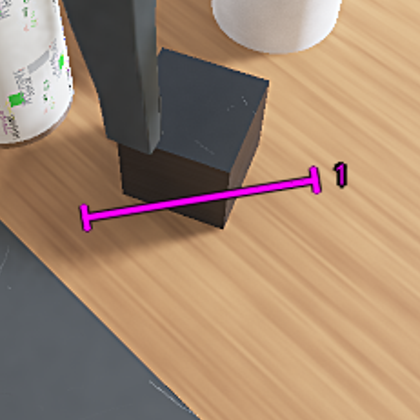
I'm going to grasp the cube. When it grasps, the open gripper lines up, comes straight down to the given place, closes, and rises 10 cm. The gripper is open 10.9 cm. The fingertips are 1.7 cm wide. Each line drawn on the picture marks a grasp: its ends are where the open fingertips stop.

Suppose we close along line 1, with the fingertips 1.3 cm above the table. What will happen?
It slips out as the fingers close.
